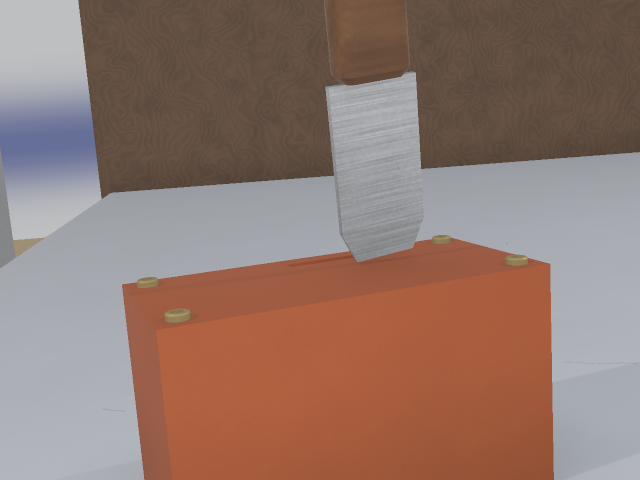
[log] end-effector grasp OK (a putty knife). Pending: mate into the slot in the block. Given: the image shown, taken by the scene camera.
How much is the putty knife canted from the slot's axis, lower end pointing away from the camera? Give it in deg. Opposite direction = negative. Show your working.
If it were straight, the putty knife would be seen about 78° from end-on
It's seen about 67° from end-on
Its back end leans 78 - 67 = 11° towards the camera, so its lower end points away from the camera
Answer: 11
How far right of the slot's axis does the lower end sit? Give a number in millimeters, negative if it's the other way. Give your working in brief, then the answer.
Lower end at (384, 254), slot at (331, 259)
Gap along the axis ≈ 1.6 mm
Pushed straight in, it lands at (385, 260)
Its miss has a component of 53.0 px right
Scale that way ≈ 3.85 px/mm
Offset = 53.0 / 3.85 = 13.8 mm
Answer: 13.8
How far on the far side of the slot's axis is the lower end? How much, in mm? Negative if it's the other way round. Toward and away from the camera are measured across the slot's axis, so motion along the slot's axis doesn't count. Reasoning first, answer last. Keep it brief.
Lower end at (384, 254), slot at (331, 259)
Gap along the axis ≈ 1.6 mm
Pushed straight in, it lands at (385, 260)
Its miss has a component of 4.3 px towards the camera
Scale that way ≈ 0.79 px/mm
Offset = 4.3 / 0.79 = 5.4 mm
Answer: -5.4
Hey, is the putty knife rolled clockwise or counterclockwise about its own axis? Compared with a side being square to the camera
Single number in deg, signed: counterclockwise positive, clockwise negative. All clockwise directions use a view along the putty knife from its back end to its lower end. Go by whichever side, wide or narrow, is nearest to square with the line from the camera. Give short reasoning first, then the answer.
Across its lower end, its midline runs from (356, 261) to (411, 247)
Square to the camera, that would run from (353, 256) to (415, 252)
So it's rolled about 25° counterclockwise
Answer: 25
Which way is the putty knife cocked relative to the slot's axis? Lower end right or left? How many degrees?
Right, 2°
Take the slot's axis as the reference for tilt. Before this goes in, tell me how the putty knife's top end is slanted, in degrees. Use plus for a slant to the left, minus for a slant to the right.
+2°
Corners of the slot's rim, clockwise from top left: (286, 264), (370, 252), (376, 254), (290, 267)
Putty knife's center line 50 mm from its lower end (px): (369, 57)
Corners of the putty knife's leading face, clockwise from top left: (355, 261), (411, 246), (412, 247), (357, 262)
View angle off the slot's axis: 78°
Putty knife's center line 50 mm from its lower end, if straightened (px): (373, 54)
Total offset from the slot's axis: 14.8 mm
